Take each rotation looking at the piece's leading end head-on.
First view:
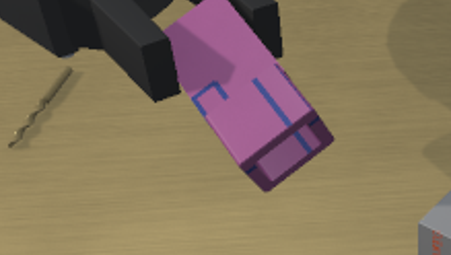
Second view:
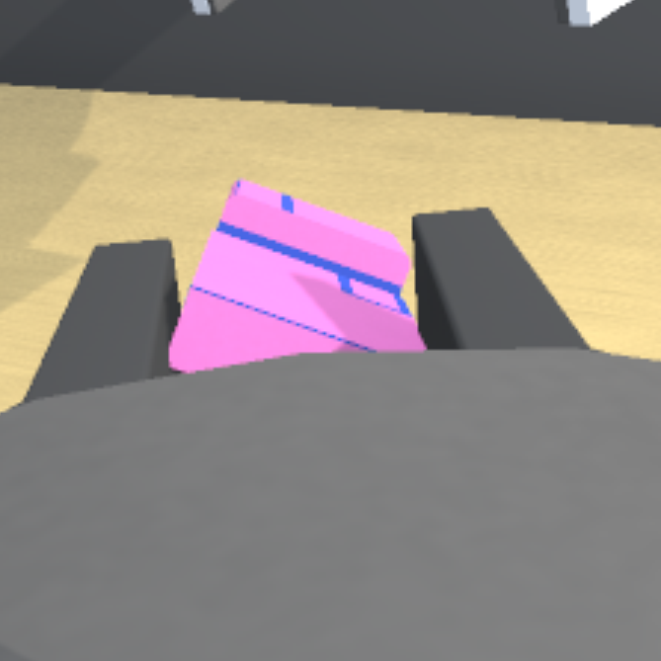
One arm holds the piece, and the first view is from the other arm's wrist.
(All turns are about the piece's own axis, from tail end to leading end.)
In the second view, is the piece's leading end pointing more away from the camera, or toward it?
away
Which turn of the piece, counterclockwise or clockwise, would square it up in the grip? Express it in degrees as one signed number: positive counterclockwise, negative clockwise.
-26
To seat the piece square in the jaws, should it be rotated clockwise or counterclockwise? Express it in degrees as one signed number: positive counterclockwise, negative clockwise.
-26
